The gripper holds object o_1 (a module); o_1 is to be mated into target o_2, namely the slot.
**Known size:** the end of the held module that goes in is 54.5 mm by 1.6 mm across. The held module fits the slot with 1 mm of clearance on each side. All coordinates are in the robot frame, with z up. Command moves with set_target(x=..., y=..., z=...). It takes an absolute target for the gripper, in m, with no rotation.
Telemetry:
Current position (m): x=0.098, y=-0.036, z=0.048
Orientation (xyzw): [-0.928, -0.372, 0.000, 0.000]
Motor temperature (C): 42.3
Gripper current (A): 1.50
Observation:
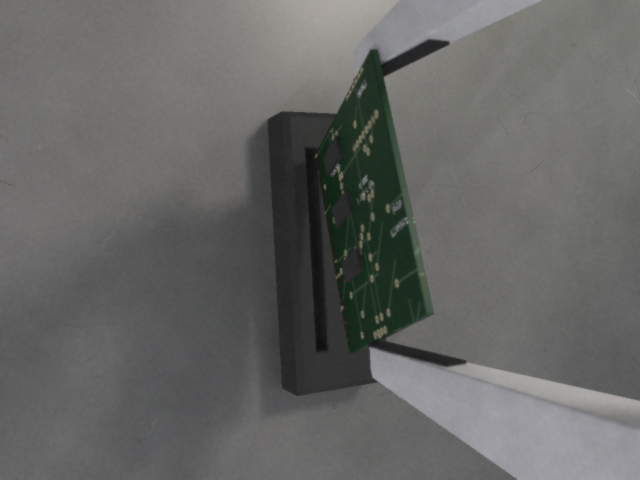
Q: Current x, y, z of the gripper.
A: x=0.098, y=-0.036, z=0.048

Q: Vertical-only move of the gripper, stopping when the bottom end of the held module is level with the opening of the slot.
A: set_target(x=0.098, y=-0.036, z=0.038)
